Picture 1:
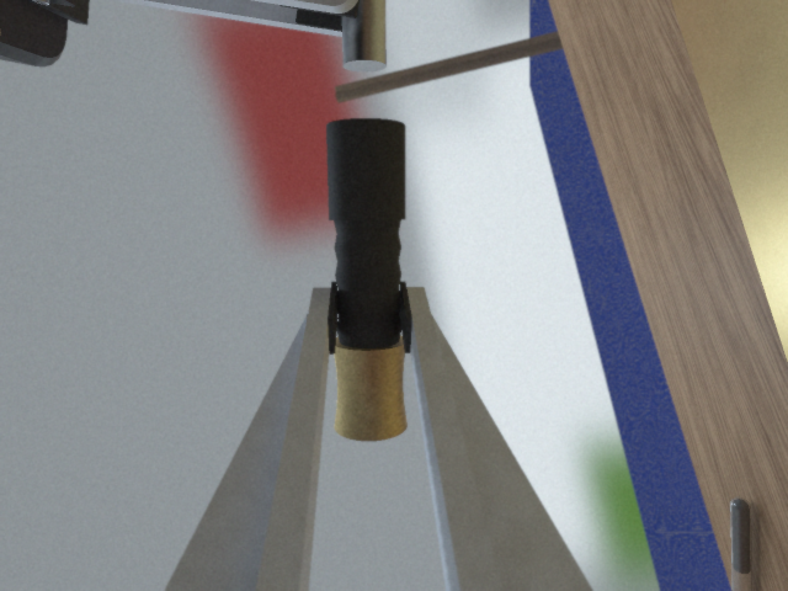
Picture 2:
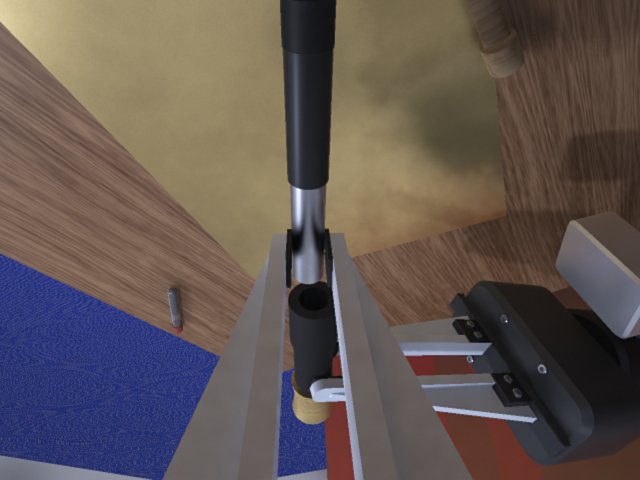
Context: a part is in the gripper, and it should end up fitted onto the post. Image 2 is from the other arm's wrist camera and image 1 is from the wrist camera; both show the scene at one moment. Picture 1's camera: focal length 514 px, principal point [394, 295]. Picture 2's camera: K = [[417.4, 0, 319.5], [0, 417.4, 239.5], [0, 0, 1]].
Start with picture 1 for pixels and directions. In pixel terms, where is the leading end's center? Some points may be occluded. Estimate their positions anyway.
[365, 124]

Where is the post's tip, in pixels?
[364, 66]

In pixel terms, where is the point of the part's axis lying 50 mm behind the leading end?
[369, 317]

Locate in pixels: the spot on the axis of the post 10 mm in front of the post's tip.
[365, 107]

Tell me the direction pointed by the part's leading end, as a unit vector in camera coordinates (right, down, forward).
[-0.01, -0.99, -0.16]

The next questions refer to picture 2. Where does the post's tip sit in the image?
[308, 272]

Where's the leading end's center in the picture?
[314, 298]

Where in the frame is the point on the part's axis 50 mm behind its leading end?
[313, 371]

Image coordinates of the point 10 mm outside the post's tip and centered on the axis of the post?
[308, 291]

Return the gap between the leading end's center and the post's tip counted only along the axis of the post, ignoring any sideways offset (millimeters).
14.6 mm

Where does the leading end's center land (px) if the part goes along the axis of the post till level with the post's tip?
[314, 271]

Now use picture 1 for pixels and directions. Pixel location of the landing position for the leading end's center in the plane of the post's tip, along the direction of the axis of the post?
[364, 63]

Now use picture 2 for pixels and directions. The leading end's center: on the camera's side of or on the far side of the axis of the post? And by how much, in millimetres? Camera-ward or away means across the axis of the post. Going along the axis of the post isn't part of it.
Far side, 0.6 mm

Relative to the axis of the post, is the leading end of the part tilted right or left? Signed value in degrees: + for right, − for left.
0

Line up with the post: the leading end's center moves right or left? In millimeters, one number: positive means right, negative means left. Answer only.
-2.3

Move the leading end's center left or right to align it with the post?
Left
